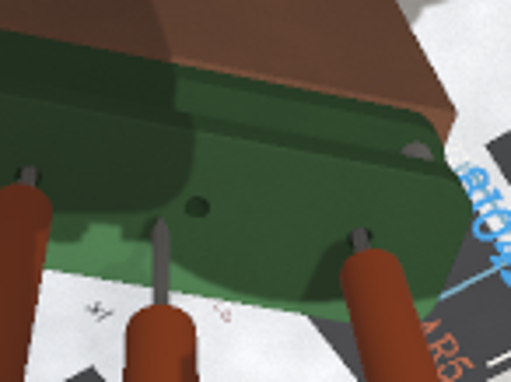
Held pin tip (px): [160, 218]
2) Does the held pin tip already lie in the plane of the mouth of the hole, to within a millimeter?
No
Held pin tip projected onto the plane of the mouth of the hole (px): [161, 208]
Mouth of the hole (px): [197, 208]
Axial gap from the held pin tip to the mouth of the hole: 3 mm
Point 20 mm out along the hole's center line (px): [201, 287]
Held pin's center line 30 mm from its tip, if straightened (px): [160, 349]
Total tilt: 0 degrees
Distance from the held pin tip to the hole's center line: 5 mm
